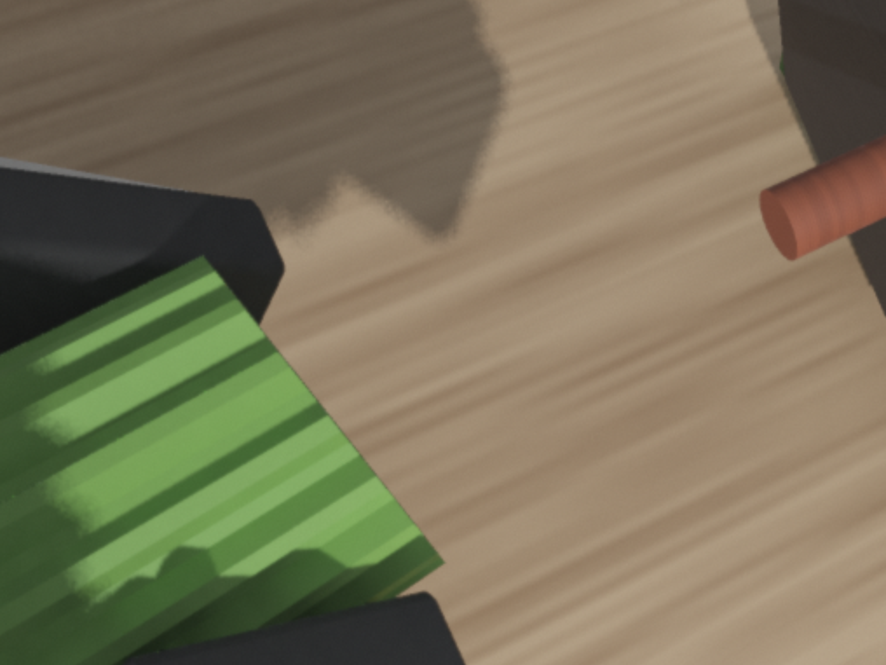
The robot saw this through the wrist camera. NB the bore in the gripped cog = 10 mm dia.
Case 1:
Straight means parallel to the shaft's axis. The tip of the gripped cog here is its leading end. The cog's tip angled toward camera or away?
away

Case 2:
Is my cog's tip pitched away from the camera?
Yes.

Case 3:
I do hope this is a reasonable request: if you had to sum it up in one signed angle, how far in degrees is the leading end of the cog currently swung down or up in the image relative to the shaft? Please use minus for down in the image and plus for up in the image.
+6°

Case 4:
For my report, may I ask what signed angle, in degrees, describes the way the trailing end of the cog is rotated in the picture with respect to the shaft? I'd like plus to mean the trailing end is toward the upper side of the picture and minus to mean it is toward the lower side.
-6°

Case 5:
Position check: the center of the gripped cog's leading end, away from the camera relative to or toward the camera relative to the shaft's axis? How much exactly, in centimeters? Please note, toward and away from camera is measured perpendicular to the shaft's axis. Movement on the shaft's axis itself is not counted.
toward, 0.90 cm

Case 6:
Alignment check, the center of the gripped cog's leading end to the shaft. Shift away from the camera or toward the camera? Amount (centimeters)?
away, 0.90 cm

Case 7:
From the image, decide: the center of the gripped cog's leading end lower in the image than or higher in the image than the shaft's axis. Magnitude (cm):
higher, 0.09 cm

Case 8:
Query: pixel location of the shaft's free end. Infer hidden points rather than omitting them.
(778, 225)

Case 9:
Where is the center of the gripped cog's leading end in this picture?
(332, 419)

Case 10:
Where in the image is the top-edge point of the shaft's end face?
(762, 190)

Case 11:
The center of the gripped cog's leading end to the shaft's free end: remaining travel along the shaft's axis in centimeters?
4.51 cm

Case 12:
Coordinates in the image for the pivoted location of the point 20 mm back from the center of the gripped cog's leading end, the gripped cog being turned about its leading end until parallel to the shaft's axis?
(72, 539)

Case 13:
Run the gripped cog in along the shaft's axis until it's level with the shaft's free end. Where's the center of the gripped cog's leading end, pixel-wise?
(803, 203)
